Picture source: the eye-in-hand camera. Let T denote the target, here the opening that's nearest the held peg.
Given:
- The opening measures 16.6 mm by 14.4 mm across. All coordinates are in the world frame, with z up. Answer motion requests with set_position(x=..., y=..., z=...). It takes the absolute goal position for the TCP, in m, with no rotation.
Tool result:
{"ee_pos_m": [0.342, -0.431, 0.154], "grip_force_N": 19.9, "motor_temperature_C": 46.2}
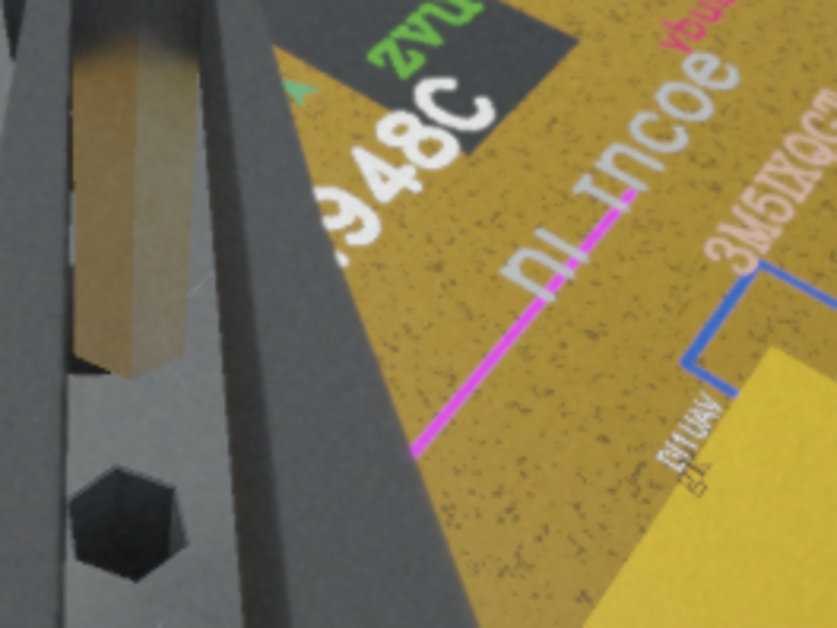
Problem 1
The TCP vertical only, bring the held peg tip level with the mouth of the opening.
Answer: set_position(x=0.342, y=-0.431, z=0.114)
